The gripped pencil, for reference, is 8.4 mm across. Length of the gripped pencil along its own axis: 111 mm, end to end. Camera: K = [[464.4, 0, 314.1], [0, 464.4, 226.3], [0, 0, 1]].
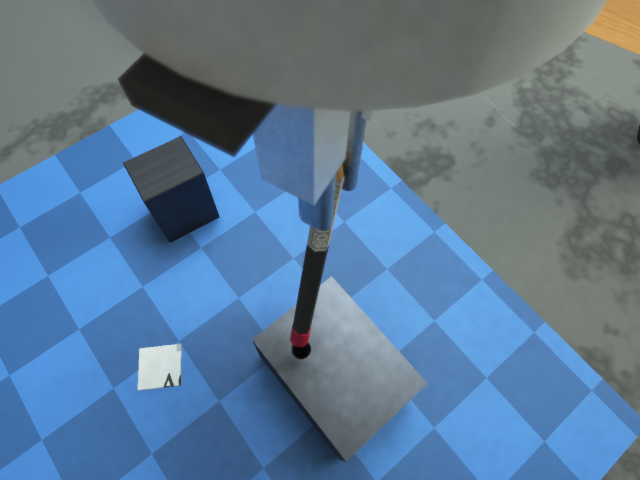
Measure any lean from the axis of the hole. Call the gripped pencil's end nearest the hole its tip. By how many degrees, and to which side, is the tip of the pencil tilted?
6° to the left
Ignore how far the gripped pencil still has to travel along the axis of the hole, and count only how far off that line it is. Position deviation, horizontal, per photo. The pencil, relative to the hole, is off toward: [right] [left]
Left
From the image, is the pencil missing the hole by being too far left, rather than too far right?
Yes
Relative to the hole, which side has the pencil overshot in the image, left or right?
Left
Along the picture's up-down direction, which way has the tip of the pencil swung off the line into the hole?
Downward
